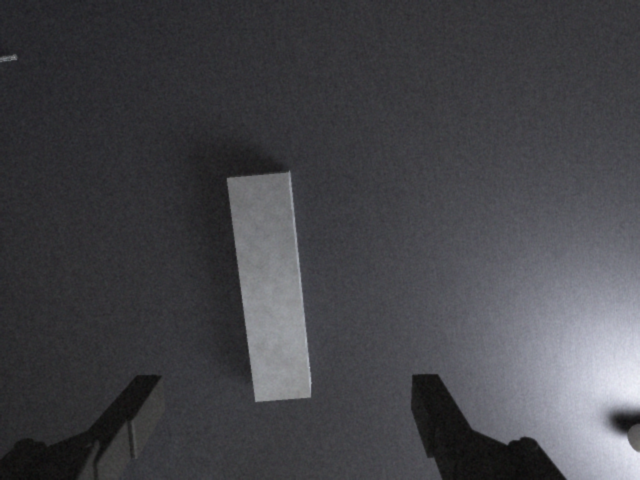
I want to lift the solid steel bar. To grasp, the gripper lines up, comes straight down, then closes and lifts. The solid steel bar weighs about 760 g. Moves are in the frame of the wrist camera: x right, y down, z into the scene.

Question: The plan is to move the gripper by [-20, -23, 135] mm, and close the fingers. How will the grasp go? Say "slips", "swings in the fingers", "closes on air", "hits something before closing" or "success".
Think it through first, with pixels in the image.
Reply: Open fingertips: [202, 288] and [339, 287]
Their height above the table: 8 mm
Way in: clear.
The fingers overlap it by 11 mm from their tips.
Width at the pads: 36 mm
Once gripped, the pads press on it about 5° from head-on.
Weight: about 760 g
Center of mass: [272, 288], 1 mm horizontally from the middle of where it's gripped
The pads can hold that.
Answer: success

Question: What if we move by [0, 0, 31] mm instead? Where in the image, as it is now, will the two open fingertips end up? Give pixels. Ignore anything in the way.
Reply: [188, 368] and [397, 367]

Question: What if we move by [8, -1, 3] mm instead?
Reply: [188, 386] and [430, 385]
